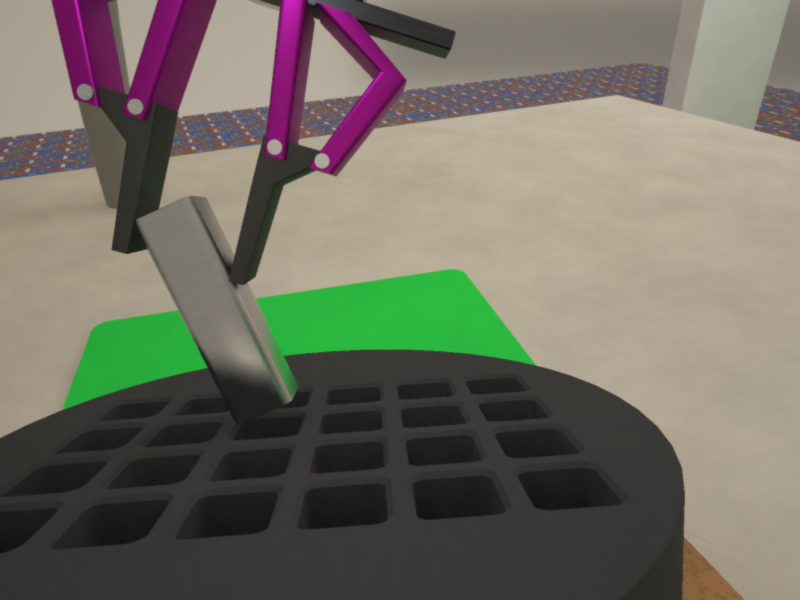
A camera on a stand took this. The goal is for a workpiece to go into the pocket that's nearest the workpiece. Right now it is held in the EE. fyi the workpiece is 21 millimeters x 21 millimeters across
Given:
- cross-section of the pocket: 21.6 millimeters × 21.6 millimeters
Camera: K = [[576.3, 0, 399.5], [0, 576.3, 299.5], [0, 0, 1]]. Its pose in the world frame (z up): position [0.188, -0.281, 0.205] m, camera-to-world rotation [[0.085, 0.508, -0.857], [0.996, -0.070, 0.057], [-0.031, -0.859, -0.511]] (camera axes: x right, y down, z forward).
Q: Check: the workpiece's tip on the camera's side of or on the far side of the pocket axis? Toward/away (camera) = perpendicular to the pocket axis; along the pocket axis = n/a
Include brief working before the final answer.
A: Tip at (268, 405), pocket at (268, 424)
Gap along the axis ≈ 5.7 mm
Pushed straight in, it lands at (270, 420)
Its miss has a component of 4.2 px away from the camera
Scale that way ≈ 0.98 px/mm
Offset = 4.2 / 0.98 = 4.3 mm
So: Far side
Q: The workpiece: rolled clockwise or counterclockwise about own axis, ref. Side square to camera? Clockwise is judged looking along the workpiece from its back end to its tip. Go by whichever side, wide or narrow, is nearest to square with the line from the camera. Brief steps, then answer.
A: Across its tip, its midline runs from (241, 417) to (295, 393)
Square to the camera, that would run from (240, 419) to (295, 391)
So it's rolled about 17° clockwise
So: Clockwise
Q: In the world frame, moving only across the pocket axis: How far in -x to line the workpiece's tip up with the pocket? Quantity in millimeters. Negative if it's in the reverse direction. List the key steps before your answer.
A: Move right ≈ -0.6 mm, along [-0.17, 0.98, -0.07]
Move away from the camera ≈ -4.3 mm, along [-0.91, -0.18, -0.36]
x: -0.6 × -0.17 + -4.3 × -0.91 = 4.0 mm
So: -4.0
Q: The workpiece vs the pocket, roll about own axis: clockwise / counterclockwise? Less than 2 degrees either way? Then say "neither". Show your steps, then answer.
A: Across its tip, its midline runs from (241, 417) to (295, 393)
Matched to the pocket, that would run from (241, 417) to (295, 393)
So it's rolled about 0°
So: neither
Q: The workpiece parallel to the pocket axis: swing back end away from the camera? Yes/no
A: No
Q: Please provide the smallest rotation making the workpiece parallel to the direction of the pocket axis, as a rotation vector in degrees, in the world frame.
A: [-19, 2, -8]
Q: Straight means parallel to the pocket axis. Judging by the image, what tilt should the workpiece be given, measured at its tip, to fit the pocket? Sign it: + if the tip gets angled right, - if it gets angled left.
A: -20°
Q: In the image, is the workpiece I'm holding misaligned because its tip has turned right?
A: Yes
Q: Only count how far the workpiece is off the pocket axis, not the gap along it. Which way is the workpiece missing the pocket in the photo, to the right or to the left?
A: It's missing it to the right.
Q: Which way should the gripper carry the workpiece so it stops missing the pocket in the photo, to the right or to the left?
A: It should carry it to the left.
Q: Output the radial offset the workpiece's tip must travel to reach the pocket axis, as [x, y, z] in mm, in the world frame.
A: [4.0, 0.2, 1.6]
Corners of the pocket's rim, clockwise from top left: (244, 416), (303, 411), (296, 434), (229, 439)
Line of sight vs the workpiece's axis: 78 degrees
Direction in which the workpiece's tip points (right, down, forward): [0.40, 0.90, 0.14]
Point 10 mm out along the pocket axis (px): (266, 397)
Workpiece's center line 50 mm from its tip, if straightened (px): (255, 264)
